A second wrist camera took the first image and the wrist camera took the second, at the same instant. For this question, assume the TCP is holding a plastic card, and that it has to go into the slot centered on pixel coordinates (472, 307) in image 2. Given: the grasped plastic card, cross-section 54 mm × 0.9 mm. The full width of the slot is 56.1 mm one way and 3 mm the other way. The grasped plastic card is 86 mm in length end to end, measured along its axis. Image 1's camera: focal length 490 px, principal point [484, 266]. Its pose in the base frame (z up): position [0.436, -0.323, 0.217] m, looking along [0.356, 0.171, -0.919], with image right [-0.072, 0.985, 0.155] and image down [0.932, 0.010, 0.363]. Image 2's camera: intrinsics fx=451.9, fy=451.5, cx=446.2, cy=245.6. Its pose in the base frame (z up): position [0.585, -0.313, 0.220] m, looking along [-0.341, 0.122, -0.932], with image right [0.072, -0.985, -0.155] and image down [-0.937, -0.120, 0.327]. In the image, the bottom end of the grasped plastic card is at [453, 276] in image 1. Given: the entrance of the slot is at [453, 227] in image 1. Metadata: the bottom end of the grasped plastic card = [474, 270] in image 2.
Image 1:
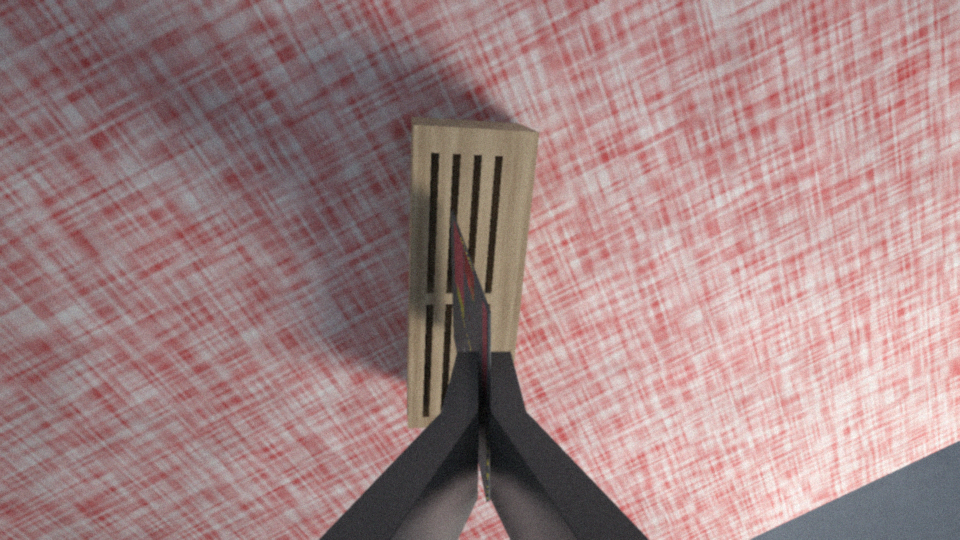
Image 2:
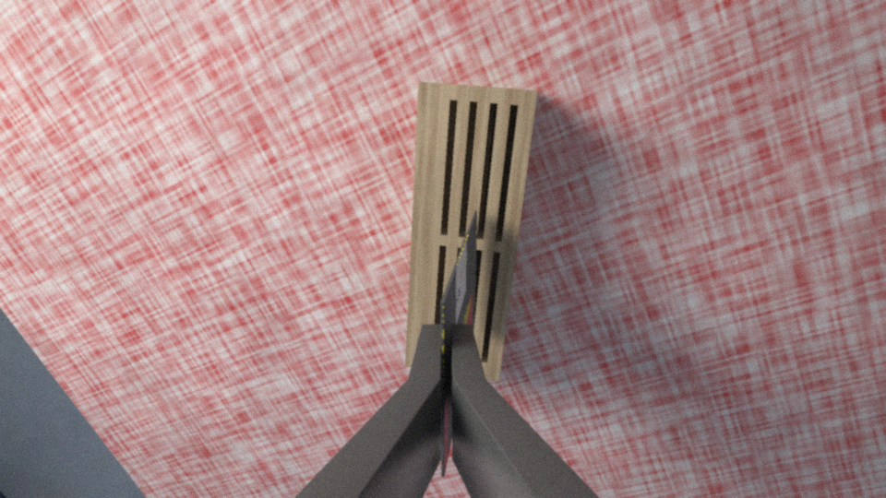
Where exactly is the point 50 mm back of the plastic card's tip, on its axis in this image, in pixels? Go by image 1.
[469, 339]
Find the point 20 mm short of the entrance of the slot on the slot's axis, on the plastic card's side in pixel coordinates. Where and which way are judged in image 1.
[458, 243]
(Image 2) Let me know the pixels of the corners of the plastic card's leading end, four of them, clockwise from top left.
[475, 213], [477, 213], [474, 322], [472, 322]
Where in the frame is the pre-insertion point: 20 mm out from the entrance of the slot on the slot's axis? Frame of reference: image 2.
[468, 329]
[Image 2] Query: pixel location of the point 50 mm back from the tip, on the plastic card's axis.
[460, 327]
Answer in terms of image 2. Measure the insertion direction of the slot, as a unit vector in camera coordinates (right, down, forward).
[0.16, -0.33, 0.93]
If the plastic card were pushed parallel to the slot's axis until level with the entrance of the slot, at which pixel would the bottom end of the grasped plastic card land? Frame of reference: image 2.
[475, 268]
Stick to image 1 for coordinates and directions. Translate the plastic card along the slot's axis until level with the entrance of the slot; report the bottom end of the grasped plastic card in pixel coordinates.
[452, 273]
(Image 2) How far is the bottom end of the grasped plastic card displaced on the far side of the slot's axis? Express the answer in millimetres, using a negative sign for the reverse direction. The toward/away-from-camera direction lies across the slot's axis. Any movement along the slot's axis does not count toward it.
-19.1
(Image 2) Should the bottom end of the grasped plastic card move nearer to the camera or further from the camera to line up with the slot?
further
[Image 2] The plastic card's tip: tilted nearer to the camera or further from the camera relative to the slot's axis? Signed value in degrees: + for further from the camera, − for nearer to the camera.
0.0
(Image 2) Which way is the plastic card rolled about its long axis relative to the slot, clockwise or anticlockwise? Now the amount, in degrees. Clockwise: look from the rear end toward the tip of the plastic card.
anticlockwise, 4.1°
